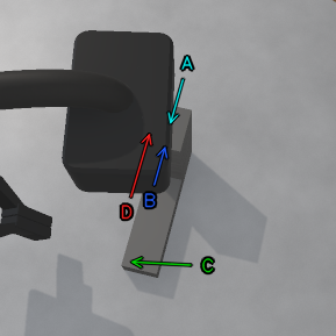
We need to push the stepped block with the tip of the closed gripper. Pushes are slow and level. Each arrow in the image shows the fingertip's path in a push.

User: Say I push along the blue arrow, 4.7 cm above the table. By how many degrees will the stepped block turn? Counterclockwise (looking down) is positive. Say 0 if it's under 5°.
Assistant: 0
